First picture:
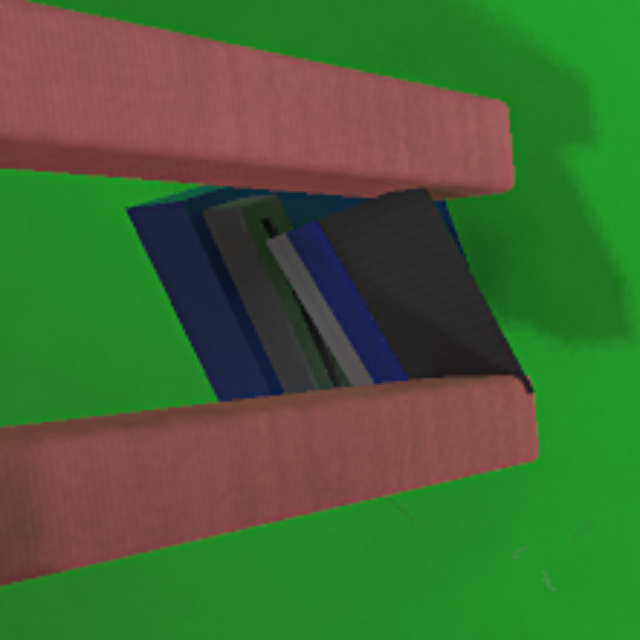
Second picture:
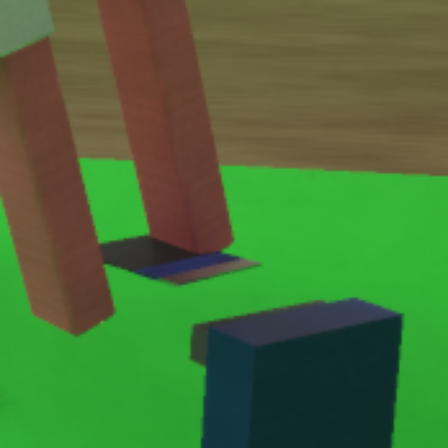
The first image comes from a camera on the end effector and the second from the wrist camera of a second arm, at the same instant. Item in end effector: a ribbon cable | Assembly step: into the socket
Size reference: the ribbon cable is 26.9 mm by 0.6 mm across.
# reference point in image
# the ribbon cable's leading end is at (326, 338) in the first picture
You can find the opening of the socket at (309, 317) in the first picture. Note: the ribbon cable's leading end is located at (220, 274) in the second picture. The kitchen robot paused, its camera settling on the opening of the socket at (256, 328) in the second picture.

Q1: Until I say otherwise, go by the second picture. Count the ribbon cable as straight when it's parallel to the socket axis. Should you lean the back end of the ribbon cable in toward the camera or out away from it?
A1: away
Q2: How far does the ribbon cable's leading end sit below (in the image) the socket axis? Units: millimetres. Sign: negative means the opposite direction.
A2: -6.9
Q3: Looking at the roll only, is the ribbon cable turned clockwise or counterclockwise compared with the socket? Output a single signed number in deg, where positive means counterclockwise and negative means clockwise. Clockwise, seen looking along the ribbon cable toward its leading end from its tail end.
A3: 1
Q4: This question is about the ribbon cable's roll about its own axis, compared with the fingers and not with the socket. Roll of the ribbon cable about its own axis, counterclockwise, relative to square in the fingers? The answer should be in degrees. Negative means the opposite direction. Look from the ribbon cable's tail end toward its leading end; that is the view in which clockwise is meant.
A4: 21
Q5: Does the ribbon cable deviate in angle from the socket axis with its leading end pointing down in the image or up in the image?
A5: up
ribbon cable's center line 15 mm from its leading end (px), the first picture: (404, 313)
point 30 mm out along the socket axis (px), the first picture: (478, 305)
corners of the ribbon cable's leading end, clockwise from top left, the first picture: (267, 244), (271, 243), (380, 425), (377, 427)
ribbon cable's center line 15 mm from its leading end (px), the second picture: (159, 256)
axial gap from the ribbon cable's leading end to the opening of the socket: 10.9 mm
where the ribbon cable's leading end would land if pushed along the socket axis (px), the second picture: (261, 289)
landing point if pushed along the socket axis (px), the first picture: (266, 341)
